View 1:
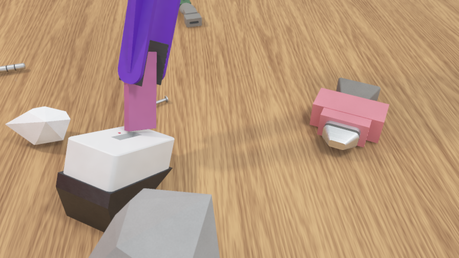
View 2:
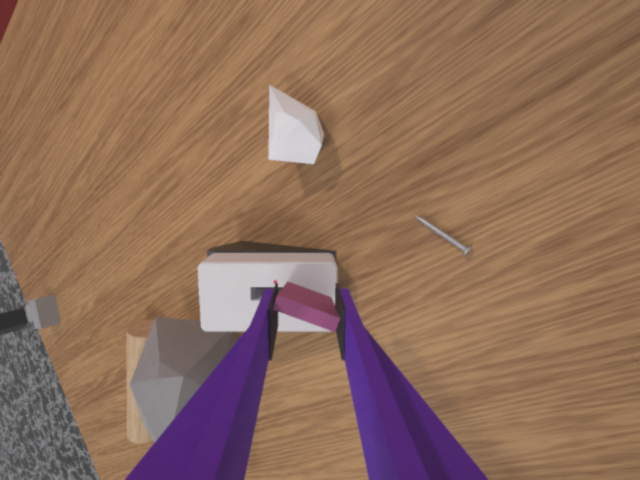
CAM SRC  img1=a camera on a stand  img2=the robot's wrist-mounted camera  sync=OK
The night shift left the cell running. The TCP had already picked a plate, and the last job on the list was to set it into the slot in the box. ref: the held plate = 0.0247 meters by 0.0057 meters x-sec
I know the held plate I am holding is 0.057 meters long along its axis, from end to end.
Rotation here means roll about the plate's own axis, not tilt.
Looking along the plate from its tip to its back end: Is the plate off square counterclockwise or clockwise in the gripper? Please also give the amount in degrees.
counterclockwise, 19.9°

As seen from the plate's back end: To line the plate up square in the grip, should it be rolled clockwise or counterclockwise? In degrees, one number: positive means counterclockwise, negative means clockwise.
19.9

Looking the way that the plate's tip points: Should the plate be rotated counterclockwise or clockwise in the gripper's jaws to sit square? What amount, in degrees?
counterclockwise, 19.9°

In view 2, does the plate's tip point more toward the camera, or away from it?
away
